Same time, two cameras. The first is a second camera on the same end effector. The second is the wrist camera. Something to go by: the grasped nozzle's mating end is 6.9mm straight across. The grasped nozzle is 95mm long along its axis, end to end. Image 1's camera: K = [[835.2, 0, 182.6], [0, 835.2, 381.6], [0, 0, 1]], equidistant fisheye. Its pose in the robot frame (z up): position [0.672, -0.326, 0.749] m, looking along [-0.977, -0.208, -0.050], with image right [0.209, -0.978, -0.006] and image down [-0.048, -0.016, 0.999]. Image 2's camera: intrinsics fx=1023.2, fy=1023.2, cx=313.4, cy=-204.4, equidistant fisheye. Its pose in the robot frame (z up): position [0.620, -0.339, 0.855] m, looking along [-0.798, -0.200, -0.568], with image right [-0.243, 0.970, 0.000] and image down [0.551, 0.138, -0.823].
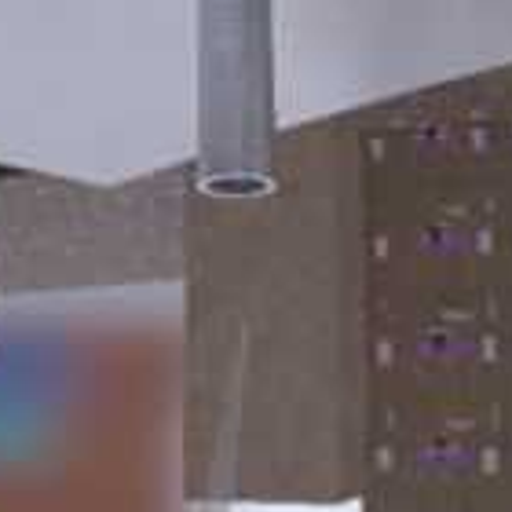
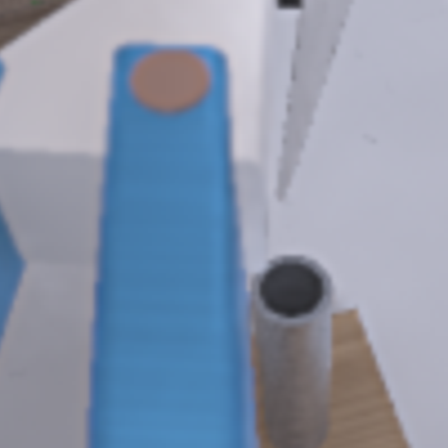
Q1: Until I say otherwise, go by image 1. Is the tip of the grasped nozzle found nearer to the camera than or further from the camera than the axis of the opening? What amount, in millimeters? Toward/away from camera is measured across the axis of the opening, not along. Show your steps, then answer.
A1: Image 1: tip at (244, 320), opening at (237, 186)
Image 2: tip at (280, 197), opening at (291, 289)
Let g be the gap along the axis, d the offset away from image 1's camera, and s the offset to the right in image 1
s ≈ 1.1 mm
In image 1 it looks 21.4 mm out along the axis: 0.96 g + 0.28 d = 21.4
In image 2 it looks 13.3 mm out along the axis: 0.47 g + 0.88 d + 0.01 s = 13.3
Solving: g = 21.2 mm, d = 3.8 mm
Answer: further, 3.8 mm

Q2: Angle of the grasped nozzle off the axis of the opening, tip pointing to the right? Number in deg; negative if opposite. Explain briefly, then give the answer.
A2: Tip at (244, 320)
20 mm back along its center line: (226, 443)
If it were straight, that would be at (244, 445)
The difference has a component of 18.3 px to the left
At about 6.29 px/mm, that's 18.3 / 6.29 = 2.9 mm
Its back end leans asin(2.9 / 20) = 8° that way, so its tip points to the right
Answer: 8
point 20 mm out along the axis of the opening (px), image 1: (237, 309)
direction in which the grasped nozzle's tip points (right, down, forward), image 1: [0.15, -0.99, 0.05]
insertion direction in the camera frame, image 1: [0.01, -1.00, 0.05]
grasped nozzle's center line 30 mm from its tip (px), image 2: (311, 63)
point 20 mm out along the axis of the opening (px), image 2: (289, 224)
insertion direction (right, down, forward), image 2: [0.00, 0.82, 0.57]
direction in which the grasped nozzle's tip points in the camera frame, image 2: [-0.15, 0.81, 0.57]
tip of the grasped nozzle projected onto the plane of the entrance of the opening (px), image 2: (284, 268)
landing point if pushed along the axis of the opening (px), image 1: (244, 192)
